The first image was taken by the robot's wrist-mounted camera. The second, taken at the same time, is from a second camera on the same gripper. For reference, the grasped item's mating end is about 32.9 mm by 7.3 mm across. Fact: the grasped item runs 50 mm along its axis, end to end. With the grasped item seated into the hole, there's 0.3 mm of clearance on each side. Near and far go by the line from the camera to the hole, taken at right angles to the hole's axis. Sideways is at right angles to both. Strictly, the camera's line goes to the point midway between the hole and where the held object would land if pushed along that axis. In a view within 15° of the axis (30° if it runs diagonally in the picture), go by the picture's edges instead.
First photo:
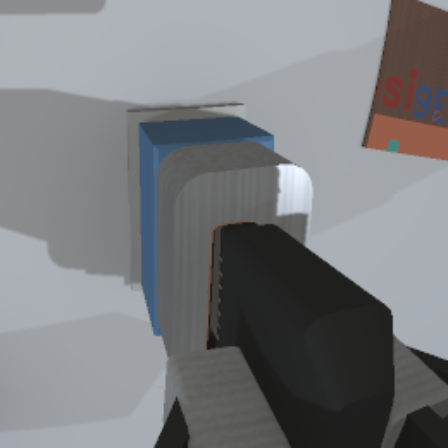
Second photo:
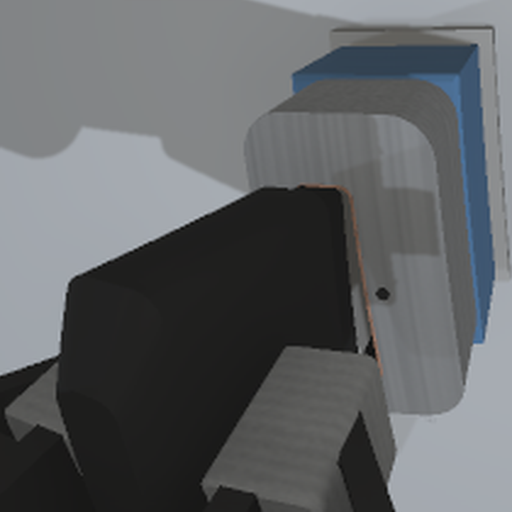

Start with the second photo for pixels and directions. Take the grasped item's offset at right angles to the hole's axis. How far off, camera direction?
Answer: 1.4 mm too close to the camera.
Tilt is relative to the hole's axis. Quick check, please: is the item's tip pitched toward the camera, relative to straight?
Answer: No
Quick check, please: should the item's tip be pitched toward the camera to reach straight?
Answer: Yes
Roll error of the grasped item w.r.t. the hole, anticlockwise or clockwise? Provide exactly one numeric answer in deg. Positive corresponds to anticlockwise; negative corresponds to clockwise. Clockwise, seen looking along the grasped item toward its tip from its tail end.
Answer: -1.0
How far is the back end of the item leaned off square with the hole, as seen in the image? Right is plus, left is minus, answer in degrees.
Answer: -6.7°
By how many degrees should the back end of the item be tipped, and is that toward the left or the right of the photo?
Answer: 6.7°, toward the right.
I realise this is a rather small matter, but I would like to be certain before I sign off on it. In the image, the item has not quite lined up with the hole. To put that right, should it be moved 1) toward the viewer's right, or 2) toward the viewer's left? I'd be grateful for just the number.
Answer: 1
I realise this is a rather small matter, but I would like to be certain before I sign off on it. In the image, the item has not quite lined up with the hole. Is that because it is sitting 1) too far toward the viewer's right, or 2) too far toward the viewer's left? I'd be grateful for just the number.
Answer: 2
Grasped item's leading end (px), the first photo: (236, 301)
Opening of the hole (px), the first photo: (228, 297)
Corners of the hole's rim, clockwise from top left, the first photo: (212, 226), (252, 221), (241, 355), (205, 361)
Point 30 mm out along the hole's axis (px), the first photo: (282, 390)
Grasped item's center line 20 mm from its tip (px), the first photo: (268, 351)
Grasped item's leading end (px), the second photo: (328, 296)
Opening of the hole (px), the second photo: (338, 290)
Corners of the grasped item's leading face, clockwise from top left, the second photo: (293, 184), (342, 188), (365, 396), (319, 389)
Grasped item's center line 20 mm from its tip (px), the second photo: (266, 359)
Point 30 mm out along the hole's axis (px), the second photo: (265, 417)
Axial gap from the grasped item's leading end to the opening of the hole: 4.6 mm
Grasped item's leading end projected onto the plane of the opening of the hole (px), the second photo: (337, 281)
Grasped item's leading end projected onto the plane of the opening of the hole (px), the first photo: (229, 290)
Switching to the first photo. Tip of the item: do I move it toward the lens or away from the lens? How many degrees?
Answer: Toward the lens, 8.1°
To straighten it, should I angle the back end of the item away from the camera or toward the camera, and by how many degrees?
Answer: Away from the camera, 8.1 degrees
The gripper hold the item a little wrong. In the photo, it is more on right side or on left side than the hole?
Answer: Right side
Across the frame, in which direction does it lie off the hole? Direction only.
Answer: right
